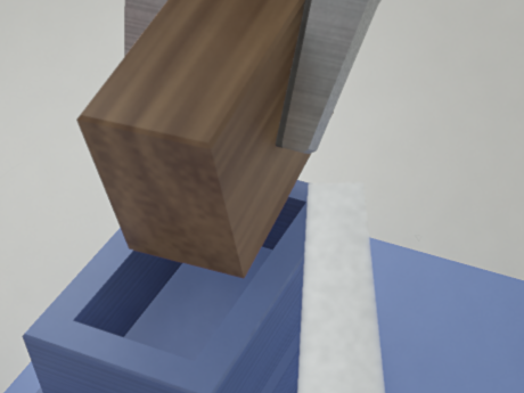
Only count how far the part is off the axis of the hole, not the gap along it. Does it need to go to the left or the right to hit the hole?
left
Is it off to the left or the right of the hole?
right
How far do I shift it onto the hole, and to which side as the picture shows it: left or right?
9.3 mm to the left
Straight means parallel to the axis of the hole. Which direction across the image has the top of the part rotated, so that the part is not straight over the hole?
Left
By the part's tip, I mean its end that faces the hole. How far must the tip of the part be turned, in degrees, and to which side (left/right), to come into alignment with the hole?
6 degrees, left
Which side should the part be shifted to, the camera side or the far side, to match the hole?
The camera side, 14.7 mm.
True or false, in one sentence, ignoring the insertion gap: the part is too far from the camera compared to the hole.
True, it is too far from the camera.
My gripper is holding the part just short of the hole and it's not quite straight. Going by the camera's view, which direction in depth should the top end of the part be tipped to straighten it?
Away from the camera
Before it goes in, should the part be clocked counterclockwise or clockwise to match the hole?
clockwise
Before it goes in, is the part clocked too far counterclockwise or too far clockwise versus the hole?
counterclockwise
